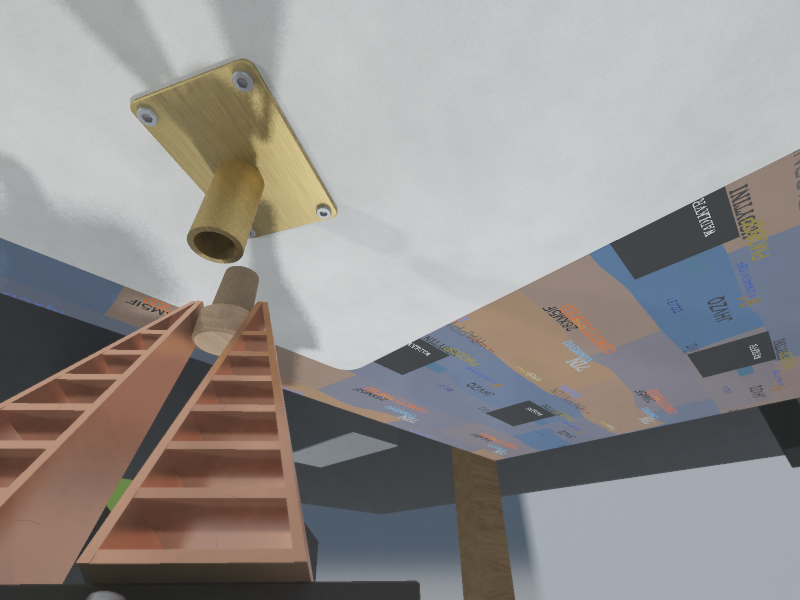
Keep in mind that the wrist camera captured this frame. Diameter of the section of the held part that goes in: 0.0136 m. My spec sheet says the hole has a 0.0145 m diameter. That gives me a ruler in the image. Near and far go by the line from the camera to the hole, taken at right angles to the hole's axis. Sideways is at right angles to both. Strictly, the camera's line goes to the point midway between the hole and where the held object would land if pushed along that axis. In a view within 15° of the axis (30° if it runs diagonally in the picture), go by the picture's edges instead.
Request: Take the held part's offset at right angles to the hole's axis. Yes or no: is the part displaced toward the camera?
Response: No
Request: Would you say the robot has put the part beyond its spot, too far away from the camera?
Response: Yes
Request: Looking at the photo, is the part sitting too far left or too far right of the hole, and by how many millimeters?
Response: Too far right, 11.8 mm
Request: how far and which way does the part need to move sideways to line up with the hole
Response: 11.8 mm left
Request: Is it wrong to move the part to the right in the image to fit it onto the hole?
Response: Yes
